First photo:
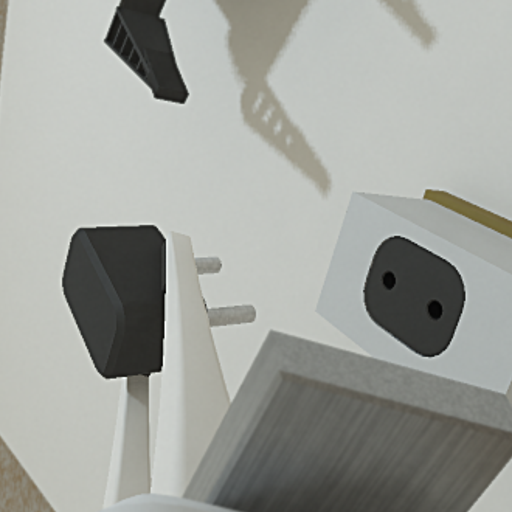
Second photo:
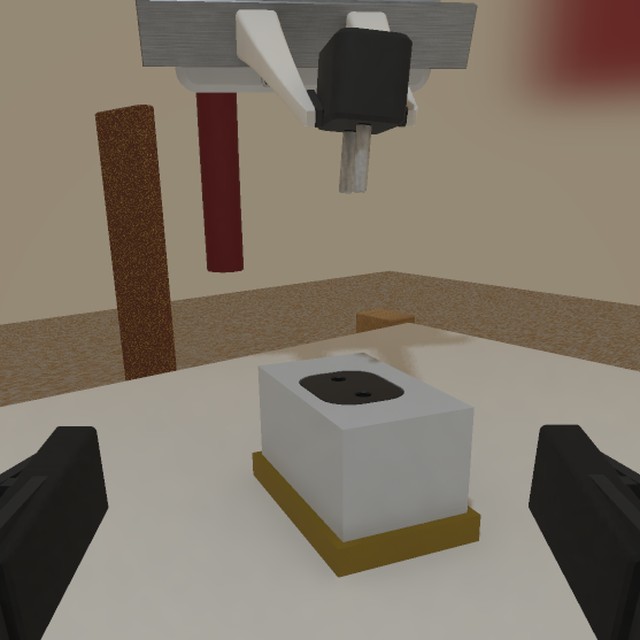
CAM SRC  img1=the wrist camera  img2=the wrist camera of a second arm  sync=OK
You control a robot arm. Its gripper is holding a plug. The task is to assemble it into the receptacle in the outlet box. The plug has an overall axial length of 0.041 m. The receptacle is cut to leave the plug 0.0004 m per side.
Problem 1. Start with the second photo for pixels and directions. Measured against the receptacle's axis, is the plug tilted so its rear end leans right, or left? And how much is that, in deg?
5 degrees right
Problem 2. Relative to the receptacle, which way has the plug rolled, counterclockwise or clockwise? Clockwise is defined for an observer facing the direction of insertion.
clockwise
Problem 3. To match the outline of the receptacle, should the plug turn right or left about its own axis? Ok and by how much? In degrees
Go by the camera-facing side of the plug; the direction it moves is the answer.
14 degrees right
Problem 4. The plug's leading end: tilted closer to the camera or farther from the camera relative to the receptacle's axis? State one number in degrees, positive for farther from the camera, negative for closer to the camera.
-3
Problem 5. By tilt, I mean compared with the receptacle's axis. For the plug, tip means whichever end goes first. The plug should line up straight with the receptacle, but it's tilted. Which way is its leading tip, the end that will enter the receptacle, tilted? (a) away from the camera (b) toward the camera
b
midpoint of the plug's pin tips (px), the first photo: (234, 288)
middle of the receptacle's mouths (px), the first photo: (410, 294)
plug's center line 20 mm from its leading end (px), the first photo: (165, 294)
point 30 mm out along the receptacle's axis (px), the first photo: (331, 292)
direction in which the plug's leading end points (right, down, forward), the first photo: [0.89, -0.01, 0.45]
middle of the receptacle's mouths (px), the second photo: (350, 386)
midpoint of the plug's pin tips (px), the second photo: (351, 192)
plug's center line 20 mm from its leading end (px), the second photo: (357, 121)
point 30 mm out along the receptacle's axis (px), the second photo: (350, 296)
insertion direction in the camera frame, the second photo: [0.01, 0.94, 0.34]
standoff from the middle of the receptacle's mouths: 61.6 mm
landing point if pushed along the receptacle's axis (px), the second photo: (351, 387)
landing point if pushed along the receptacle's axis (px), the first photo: (408, 292)
